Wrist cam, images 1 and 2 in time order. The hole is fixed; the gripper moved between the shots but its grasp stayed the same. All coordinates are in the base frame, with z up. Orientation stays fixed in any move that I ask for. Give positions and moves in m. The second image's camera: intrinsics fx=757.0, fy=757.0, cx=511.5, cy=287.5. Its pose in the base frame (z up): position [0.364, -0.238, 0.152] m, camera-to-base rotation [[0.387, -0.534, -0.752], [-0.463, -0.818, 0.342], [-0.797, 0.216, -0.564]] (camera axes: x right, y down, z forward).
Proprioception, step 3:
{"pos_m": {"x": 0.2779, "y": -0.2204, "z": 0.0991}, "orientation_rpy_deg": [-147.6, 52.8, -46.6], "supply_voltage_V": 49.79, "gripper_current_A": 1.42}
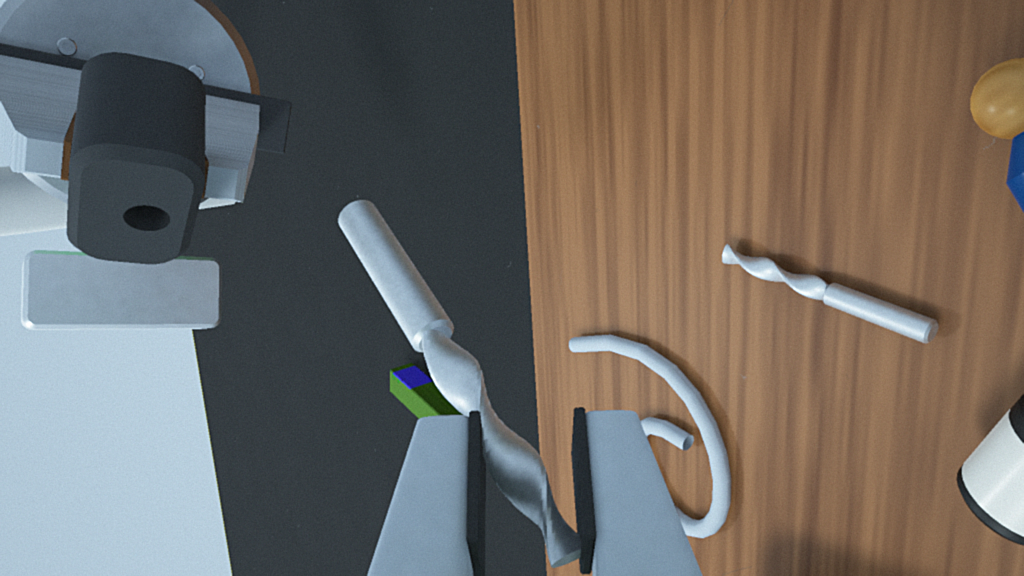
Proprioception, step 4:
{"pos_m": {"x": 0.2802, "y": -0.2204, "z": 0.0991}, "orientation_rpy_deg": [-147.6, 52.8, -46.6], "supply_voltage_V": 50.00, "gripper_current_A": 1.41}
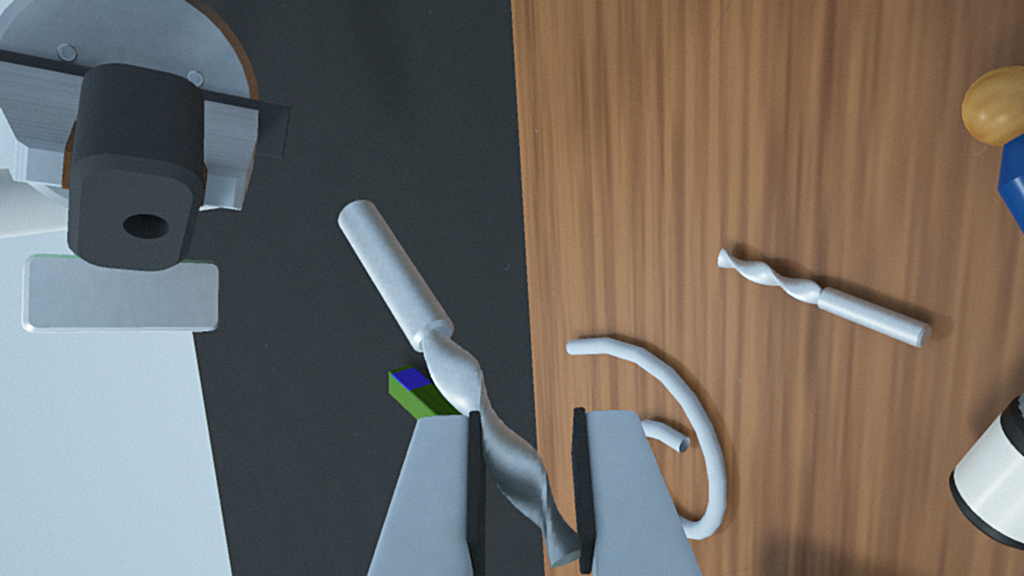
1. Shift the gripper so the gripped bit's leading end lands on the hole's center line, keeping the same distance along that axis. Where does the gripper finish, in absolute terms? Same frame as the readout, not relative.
{"x": 0.2672, "y": -0.2107, "z": 0.1290}

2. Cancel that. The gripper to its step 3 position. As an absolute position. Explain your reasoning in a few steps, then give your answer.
Now at {"x": 0.2802, "y": -0.2204, "z": 0.0991}
Move by {"x": -0.0023, "y": 0.0000, "z": 0.0000}
x: 0.2802 - 0.0023 = 0.2779
y: -0.2204 + 0.0000 = -0.2204
z: 0.0991 + 0.0000 = 0.0991
Answer: {"x": 0.2779, "y": -0.2204, "z": 0.0991}

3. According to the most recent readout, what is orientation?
[-147.6, 52.8, -46.6]
